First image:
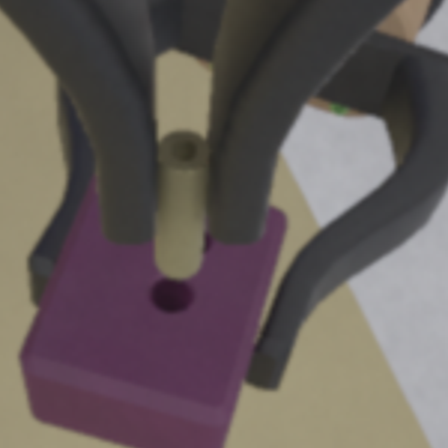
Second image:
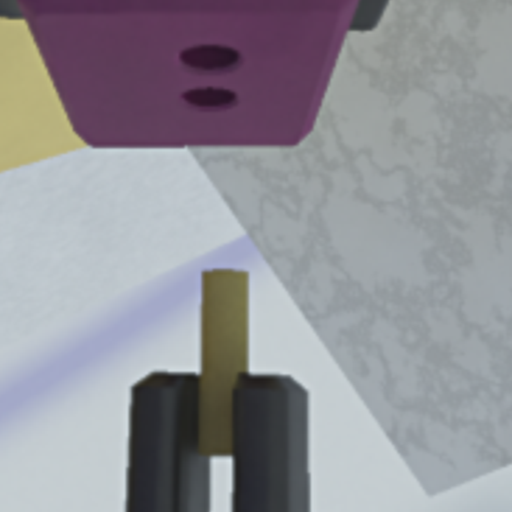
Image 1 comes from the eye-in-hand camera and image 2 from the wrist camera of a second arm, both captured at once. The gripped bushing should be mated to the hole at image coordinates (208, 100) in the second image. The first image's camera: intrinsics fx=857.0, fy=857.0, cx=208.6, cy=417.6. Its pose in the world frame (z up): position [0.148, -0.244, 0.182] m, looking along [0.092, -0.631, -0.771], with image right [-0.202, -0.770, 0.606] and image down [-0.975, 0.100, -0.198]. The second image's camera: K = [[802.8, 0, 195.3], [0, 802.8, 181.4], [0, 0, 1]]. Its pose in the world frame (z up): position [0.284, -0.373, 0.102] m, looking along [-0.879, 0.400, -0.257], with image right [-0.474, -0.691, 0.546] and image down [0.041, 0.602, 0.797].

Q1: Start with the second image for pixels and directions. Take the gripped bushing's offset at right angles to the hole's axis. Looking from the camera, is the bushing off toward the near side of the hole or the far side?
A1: Far side

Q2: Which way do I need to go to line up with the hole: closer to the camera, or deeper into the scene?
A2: Closer to the camera.

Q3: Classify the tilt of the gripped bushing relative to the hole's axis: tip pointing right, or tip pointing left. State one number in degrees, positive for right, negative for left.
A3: 1

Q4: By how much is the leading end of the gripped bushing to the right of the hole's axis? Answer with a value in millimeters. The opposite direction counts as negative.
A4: 2

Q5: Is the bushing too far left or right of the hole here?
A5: right

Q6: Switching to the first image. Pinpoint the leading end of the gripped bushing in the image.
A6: (178, 259)

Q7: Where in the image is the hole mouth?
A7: (171, 292)

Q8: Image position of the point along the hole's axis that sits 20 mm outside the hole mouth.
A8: (178, 222)

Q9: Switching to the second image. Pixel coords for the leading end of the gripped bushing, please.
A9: (225, 272)

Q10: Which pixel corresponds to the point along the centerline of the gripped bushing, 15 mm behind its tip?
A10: (223, 383)

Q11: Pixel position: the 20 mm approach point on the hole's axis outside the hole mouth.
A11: (210, 241)

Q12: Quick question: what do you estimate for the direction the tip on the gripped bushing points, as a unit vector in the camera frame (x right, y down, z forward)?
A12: [0.02, -0.97, 0.25]

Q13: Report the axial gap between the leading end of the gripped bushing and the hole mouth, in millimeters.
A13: 23 mm

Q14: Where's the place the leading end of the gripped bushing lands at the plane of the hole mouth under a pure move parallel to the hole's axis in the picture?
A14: (223, 122)

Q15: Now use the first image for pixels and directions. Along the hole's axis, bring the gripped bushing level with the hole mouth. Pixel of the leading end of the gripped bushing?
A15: (169, 334)

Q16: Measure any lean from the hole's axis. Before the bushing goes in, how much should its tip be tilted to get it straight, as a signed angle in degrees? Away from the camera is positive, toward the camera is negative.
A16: -2°

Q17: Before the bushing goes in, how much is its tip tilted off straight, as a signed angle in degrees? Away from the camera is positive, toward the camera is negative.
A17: +2°

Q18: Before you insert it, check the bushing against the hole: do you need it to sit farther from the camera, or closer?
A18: Farther
